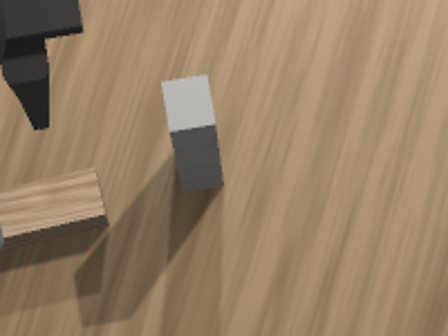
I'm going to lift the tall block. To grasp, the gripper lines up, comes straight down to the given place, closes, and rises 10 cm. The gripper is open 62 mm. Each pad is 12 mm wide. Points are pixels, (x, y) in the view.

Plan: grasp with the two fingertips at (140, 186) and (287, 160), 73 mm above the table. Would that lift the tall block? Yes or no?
No
